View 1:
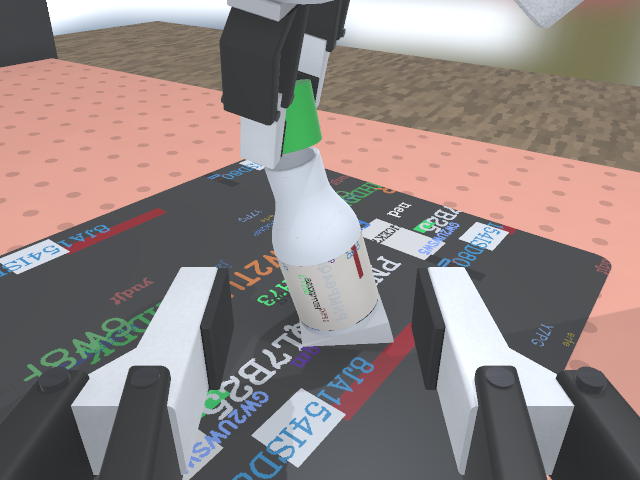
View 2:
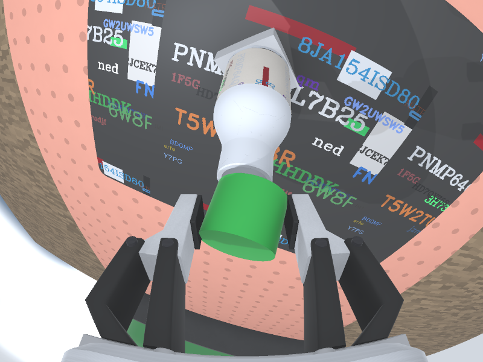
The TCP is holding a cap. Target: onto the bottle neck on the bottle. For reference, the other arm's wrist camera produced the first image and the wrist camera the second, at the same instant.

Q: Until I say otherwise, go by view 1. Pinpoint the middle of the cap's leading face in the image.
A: (286, 145)
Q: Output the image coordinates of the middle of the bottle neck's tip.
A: (291, 158)
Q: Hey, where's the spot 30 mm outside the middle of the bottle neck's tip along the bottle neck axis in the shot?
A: (274, 105)
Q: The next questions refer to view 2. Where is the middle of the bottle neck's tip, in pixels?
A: (244, 180)
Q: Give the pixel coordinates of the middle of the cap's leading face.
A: (252, 194)
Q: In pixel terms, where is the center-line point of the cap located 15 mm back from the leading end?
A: (244, 220)
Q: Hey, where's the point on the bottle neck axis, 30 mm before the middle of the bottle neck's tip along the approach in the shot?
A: (237, 232)
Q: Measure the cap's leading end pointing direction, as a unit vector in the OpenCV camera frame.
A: [0.28, -0.81, 0.52]
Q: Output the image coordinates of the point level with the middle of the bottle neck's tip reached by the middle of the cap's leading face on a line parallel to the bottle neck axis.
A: (254, 178)
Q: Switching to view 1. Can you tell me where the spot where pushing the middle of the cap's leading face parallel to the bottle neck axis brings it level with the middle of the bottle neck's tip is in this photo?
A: (292, 162)
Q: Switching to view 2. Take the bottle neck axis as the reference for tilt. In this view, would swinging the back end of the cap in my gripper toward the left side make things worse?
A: Yes
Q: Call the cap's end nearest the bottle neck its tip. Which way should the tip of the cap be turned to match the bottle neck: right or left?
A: Left
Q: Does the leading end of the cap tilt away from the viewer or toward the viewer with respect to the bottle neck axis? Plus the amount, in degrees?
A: toward, 1 degree
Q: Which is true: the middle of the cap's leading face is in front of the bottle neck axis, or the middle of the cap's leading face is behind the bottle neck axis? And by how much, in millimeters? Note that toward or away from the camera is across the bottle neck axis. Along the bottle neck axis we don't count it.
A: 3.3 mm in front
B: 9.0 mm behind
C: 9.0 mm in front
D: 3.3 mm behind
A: A
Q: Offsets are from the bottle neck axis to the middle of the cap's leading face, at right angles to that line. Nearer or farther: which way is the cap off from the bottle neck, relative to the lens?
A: Nearer
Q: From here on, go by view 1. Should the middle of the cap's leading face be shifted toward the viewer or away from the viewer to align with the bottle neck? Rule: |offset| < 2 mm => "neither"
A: away
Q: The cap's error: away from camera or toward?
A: Toward the camera.
